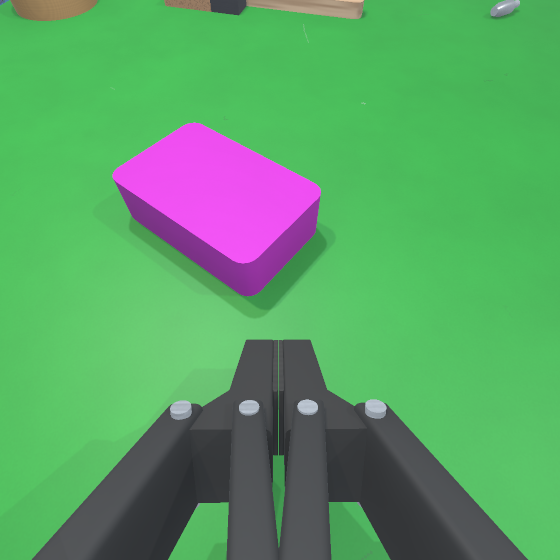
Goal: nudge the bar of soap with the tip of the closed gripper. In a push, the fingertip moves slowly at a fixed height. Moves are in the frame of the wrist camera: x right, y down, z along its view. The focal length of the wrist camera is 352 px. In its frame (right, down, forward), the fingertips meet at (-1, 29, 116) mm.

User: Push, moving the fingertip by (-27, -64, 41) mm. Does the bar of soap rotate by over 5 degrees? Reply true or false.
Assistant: false
